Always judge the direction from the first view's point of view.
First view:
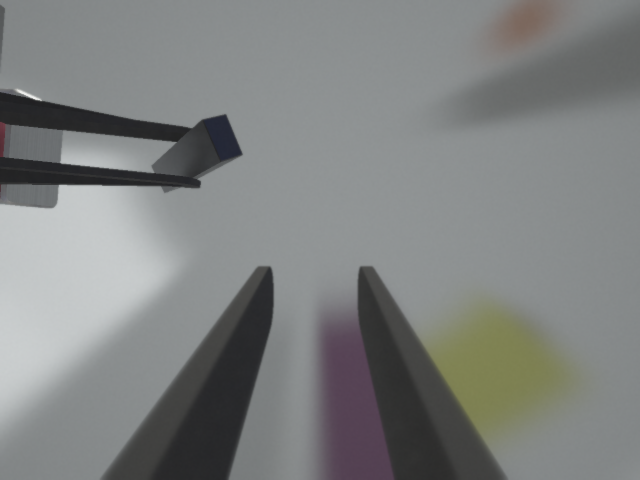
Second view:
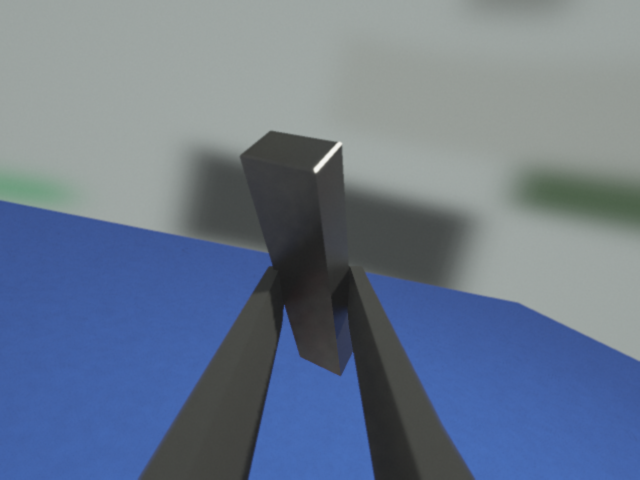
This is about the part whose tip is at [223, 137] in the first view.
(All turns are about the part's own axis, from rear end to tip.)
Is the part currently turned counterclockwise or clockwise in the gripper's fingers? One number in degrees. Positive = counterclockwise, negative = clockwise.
+28
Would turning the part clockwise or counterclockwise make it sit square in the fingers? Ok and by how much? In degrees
Clockwise, 28 degrees
